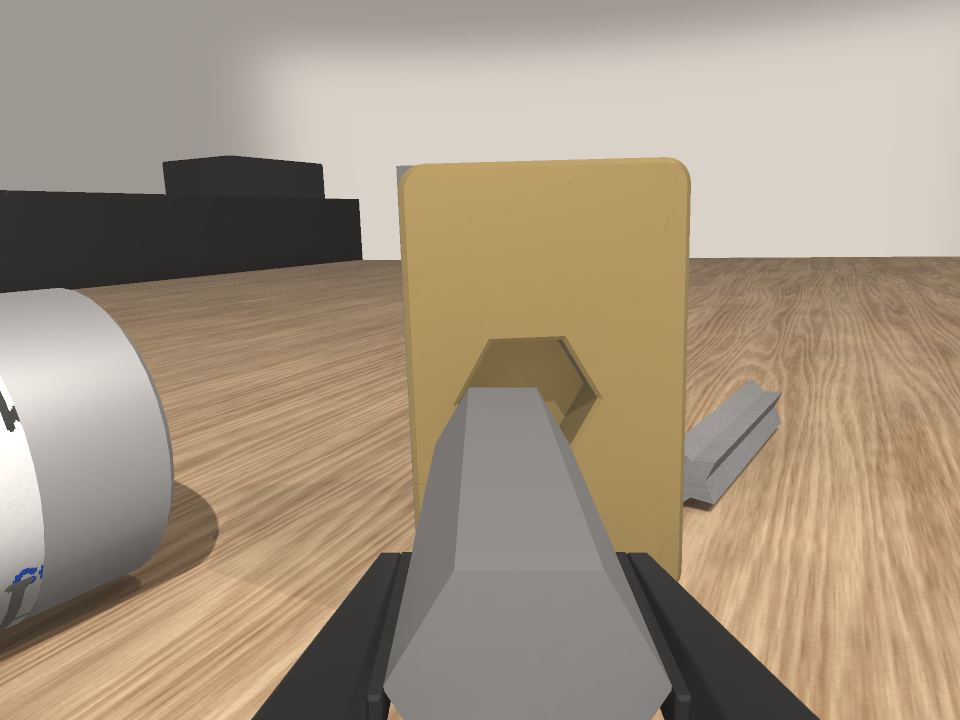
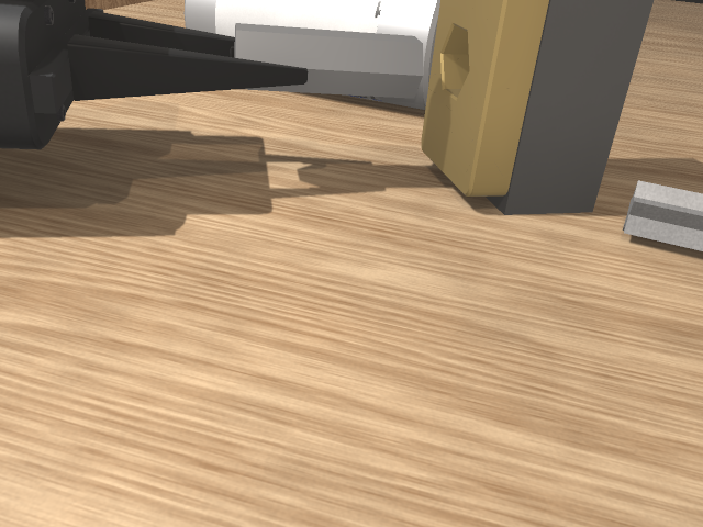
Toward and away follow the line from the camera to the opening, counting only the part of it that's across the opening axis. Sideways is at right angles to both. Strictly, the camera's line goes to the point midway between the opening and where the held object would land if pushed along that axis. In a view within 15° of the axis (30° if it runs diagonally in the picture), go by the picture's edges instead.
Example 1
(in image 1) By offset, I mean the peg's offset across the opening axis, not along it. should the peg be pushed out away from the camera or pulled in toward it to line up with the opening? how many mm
pulled in toward the camera, 1.4 mm
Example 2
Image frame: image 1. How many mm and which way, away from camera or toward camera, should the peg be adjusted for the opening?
1.4 mm toward the camera.
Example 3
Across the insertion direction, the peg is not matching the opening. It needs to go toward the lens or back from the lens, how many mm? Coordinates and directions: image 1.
Toward the lens, 1.4 mm.
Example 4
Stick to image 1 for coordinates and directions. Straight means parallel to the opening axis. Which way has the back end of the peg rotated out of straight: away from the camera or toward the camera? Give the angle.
Toward the camera, 2°
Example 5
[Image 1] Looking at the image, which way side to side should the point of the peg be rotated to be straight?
Left
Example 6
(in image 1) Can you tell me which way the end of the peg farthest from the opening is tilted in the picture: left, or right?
Left
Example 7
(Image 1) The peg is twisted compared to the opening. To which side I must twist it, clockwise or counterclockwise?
Counterclockwise
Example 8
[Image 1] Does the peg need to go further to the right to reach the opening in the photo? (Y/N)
Y
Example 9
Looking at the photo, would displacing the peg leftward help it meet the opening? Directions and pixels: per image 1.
No
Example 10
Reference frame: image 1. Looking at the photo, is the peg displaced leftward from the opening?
Yes
